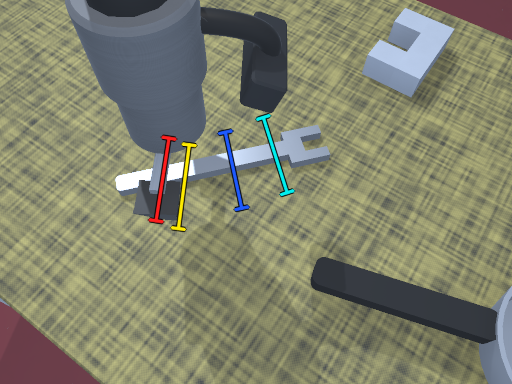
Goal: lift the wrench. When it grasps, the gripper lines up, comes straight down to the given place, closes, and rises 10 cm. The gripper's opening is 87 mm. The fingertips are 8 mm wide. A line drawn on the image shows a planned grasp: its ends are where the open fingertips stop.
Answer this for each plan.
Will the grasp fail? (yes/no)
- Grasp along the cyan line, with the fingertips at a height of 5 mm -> no
